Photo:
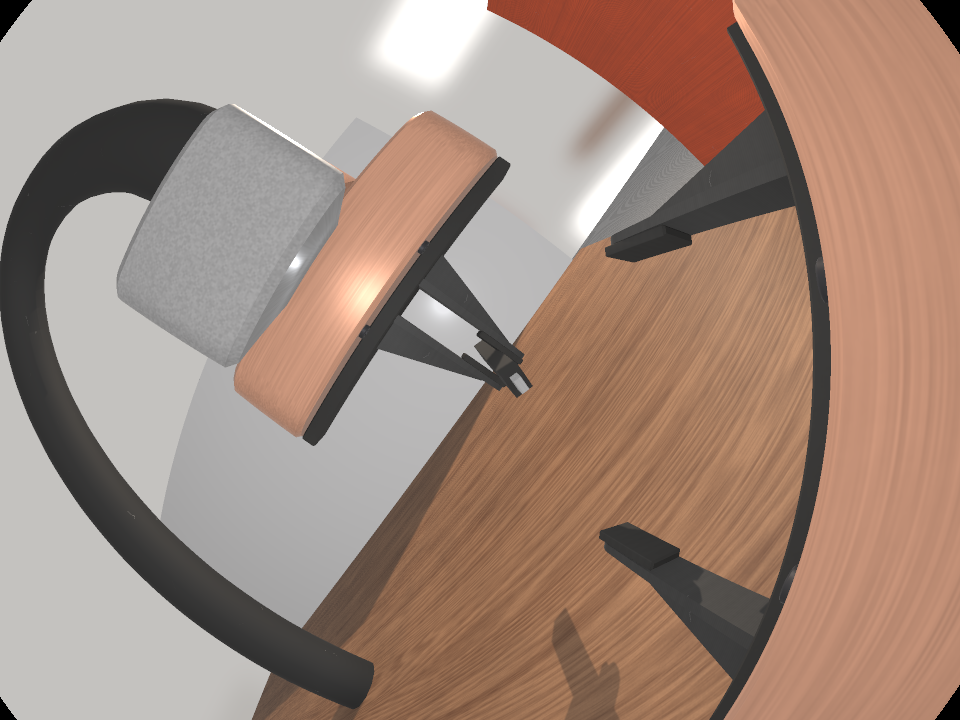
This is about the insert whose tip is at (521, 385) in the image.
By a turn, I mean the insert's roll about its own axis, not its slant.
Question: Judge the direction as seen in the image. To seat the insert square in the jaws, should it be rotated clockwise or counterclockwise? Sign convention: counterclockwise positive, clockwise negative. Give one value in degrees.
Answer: 19
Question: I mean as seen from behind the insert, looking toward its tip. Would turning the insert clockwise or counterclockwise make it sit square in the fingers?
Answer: Clockwise
